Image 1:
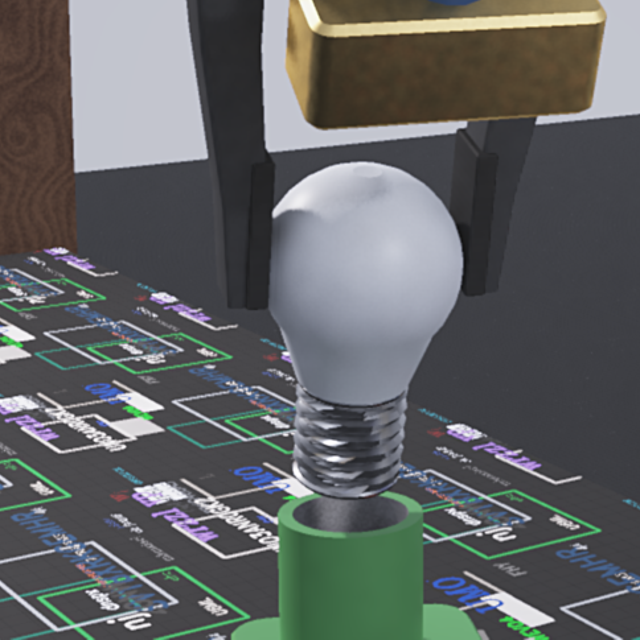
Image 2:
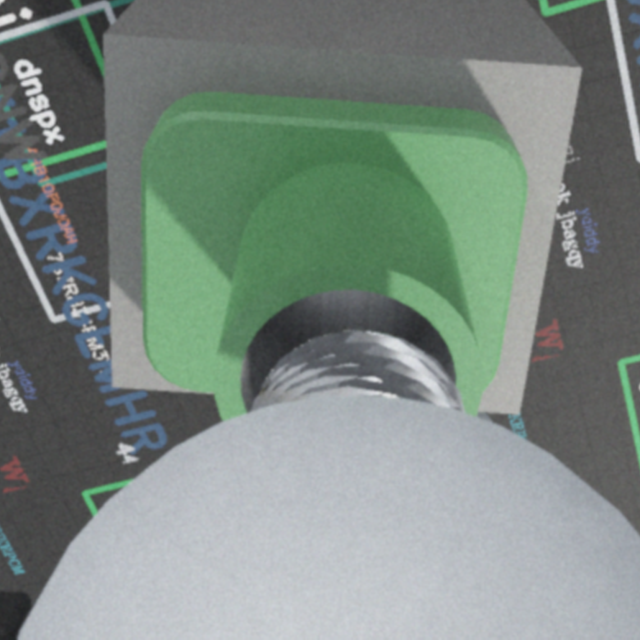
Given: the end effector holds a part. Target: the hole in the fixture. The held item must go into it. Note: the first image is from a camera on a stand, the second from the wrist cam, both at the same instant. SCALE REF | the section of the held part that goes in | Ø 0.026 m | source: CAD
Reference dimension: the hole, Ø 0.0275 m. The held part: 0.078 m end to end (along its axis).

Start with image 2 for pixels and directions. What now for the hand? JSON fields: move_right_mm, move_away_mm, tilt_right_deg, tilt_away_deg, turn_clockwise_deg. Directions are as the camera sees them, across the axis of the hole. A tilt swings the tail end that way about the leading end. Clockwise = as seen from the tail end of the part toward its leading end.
{"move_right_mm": -1.0, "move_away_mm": 0.2, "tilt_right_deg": 1, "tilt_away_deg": 13, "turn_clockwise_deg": 0}
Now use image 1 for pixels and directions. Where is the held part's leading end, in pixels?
[346, 473]
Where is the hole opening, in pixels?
[350, 512]
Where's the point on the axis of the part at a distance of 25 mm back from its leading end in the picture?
[352, 380]
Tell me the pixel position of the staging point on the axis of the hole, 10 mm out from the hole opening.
[350, 472]
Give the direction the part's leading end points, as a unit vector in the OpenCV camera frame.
[-0.09, 0.92, 0.38]
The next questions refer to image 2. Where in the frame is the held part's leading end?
[357, 429]
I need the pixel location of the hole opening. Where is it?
[348, 385]
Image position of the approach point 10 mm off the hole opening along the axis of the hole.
[348, 432]
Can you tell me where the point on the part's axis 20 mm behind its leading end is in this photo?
[357, 507]
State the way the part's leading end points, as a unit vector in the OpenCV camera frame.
[0.04, -0.20, 0.98]
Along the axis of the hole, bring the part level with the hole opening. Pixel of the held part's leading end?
[356, 384]
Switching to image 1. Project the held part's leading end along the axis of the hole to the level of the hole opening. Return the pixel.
[346, 513]
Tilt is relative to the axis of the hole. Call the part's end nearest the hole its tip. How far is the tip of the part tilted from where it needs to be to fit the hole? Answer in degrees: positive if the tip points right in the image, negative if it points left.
-4°
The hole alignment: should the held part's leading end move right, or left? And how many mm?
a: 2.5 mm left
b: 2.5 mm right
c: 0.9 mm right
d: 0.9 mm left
c
